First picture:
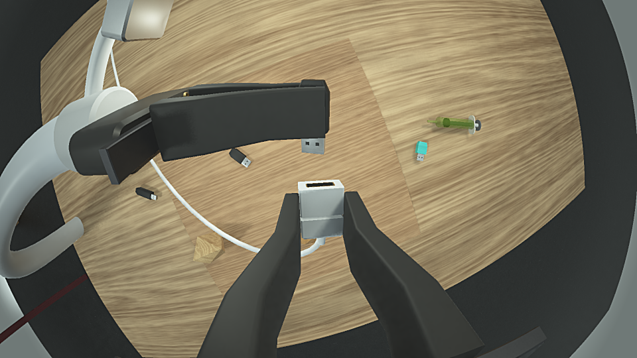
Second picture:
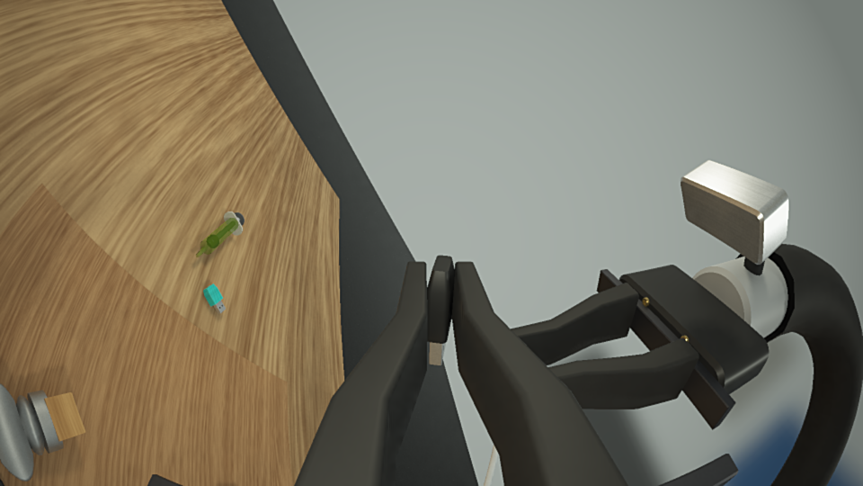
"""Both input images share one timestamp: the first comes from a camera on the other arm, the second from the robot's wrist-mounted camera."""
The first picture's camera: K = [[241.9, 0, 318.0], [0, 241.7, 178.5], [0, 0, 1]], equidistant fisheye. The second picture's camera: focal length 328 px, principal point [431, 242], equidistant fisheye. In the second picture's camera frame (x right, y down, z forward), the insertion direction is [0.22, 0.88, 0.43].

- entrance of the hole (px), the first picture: [320, 184]
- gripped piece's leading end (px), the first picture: [313, 152]
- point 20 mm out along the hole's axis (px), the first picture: [319, 141]
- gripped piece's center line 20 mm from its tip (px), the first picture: [313, 115]
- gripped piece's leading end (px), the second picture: [437, 354]
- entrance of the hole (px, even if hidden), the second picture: [496, 355]
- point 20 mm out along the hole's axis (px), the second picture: [491, 318]
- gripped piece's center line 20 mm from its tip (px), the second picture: [440, 311]
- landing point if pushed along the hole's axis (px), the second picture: [443, 373]
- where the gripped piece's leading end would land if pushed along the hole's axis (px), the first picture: [314, 171]

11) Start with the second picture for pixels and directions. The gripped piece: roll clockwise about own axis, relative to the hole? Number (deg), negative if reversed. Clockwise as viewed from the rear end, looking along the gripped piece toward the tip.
+20.0

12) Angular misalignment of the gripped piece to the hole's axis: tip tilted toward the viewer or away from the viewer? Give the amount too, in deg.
1.3° toward

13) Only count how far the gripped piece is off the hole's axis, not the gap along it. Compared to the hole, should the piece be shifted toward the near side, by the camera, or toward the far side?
Toward the far side, 2.9 mm.

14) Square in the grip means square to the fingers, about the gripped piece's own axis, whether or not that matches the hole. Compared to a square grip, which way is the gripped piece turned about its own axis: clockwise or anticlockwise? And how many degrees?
11.2° clockwise

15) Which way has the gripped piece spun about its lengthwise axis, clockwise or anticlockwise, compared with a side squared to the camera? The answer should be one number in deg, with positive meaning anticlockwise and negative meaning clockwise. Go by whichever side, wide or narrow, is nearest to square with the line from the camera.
-6.7

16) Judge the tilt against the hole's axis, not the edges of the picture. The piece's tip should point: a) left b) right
b

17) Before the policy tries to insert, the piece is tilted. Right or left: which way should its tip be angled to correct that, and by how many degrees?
Right, 14.3 degrees

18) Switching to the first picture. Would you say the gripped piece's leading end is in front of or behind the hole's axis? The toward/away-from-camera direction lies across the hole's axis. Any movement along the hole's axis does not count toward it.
behind

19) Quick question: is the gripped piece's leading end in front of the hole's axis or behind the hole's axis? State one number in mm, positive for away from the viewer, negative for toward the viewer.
+22.1
